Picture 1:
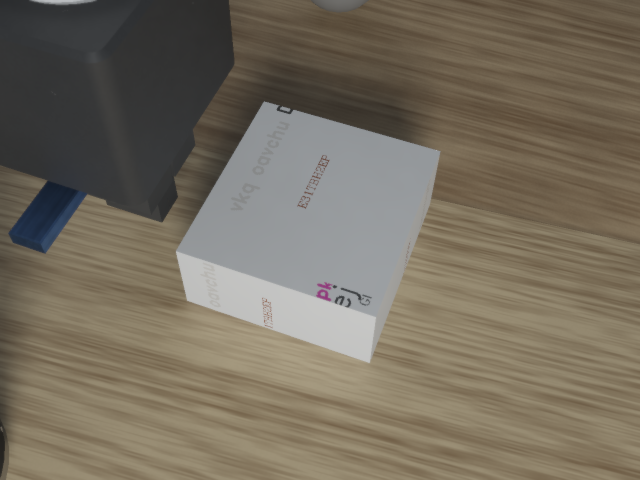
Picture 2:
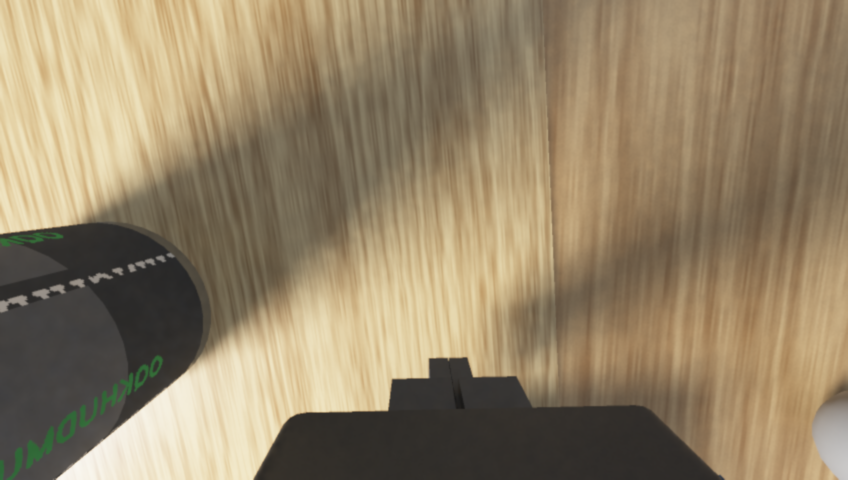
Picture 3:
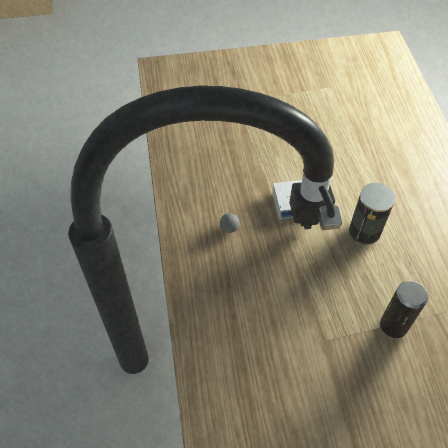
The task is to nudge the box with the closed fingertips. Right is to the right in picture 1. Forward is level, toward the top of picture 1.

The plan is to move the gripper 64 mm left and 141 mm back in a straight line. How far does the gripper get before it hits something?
About 36 mm
